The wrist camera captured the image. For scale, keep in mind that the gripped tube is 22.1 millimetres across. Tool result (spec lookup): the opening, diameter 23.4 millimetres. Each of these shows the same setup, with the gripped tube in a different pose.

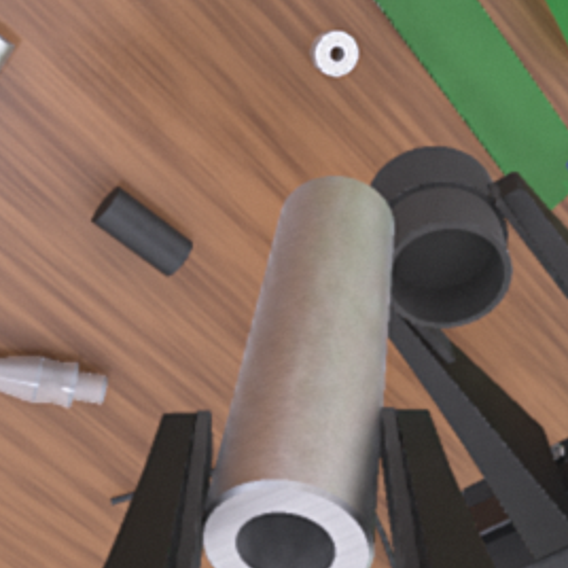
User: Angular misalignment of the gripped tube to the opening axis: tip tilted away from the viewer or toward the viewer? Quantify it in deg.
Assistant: Away, 2 deg
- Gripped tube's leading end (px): [336, 226]

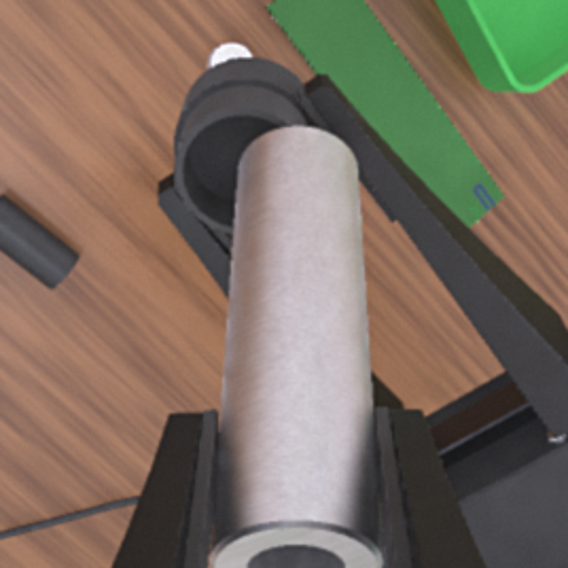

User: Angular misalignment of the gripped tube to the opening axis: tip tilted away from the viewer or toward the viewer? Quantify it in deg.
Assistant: Toward, 19 deg
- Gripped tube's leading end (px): [298, 173]

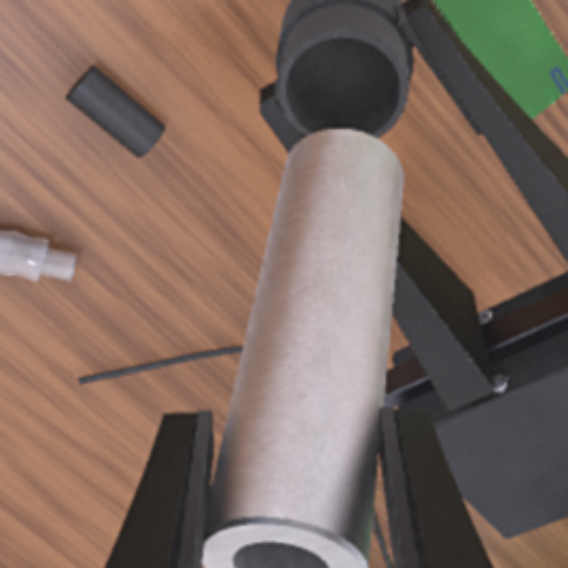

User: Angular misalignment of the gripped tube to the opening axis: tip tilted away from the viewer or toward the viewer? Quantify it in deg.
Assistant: Toward, 10 deg
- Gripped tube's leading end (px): [343, 176]

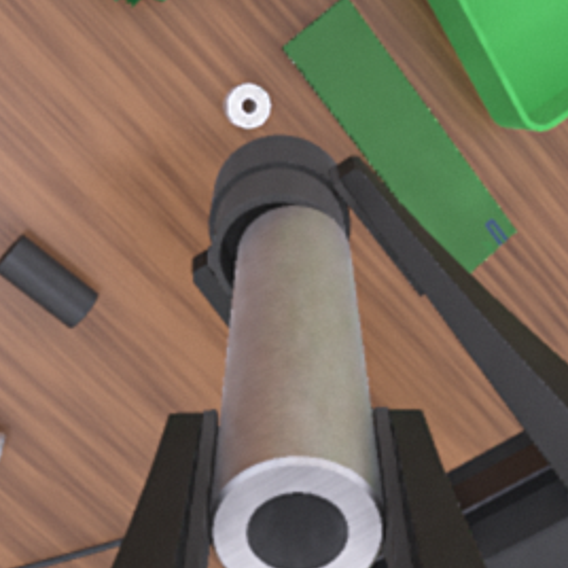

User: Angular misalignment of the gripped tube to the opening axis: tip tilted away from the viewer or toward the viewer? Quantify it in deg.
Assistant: Away, 1 deg
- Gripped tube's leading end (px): [294, 257]
